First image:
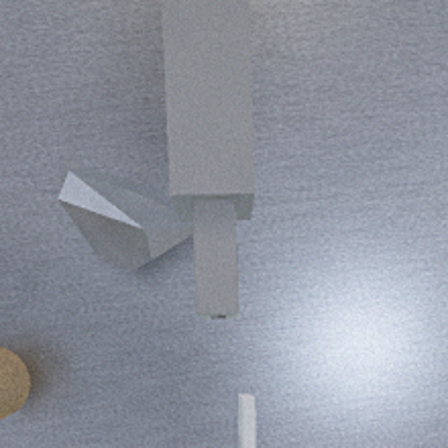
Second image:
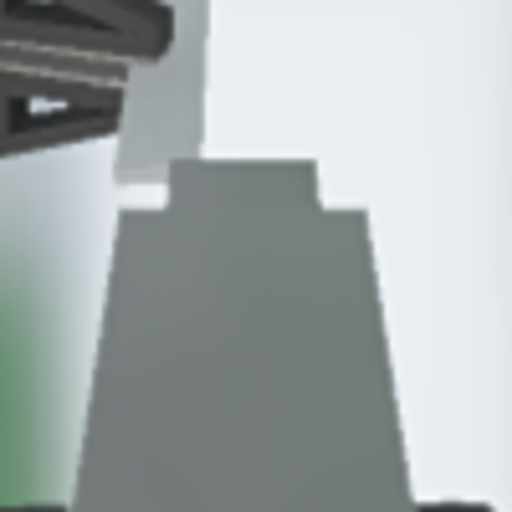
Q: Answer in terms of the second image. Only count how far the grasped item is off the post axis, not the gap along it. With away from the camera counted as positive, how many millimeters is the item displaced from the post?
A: -4.0 mm
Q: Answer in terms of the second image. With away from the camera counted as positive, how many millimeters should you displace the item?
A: 4.0 mm
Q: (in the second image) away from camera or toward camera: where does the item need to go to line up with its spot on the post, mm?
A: away from camera, 4.0 mm
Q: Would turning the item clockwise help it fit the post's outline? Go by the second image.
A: No.
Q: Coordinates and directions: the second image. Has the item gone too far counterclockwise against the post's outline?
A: No
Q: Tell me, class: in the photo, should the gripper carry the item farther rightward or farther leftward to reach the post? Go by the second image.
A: It should carry it farther leftward.
